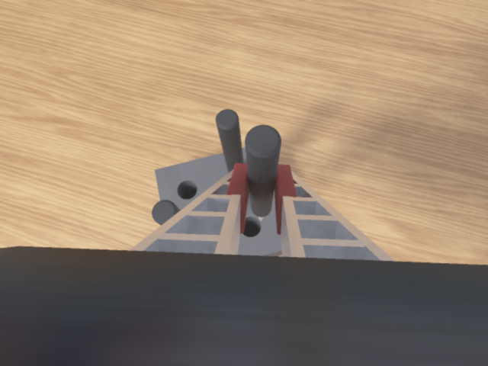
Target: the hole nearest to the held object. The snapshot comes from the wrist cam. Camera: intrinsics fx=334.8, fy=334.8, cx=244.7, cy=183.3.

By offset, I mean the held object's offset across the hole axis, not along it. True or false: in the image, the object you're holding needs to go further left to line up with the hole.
True
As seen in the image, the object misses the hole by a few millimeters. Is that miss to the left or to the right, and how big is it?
To the right, 6.1 mm
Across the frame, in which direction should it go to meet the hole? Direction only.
left
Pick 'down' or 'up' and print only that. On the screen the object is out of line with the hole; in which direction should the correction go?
down
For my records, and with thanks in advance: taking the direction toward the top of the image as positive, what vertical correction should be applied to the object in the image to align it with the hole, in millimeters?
-1.2 mm
